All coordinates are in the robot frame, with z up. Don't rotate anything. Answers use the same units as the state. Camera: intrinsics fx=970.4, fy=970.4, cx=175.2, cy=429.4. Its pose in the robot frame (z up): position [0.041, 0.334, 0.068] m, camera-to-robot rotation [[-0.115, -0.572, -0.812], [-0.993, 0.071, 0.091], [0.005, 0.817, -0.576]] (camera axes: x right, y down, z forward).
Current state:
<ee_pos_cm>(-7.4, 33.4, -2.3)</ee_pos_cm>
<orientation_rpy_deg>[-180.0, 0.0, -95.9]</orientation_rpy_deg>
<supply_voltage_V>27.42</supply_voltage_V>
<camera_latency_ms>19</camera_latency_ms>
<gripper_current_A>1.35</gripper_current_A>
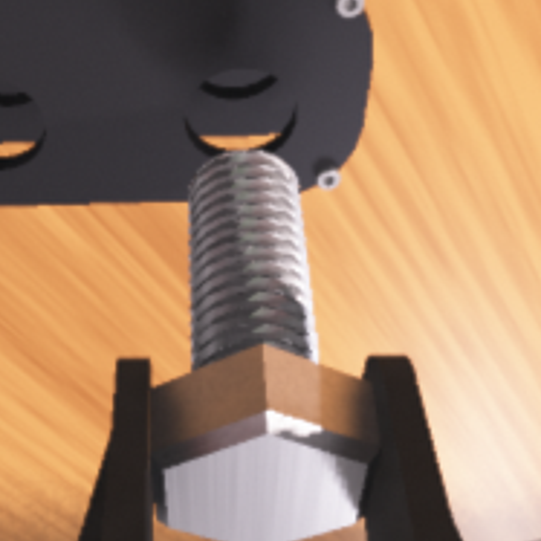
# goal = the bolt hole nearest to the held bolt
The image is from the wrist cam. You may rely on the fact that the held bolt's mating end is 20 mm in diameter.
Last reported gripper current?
1.35 A

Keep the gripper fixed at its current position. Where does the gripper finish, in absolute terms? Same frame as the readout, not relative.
(-7.4, 33.4, -2.3)
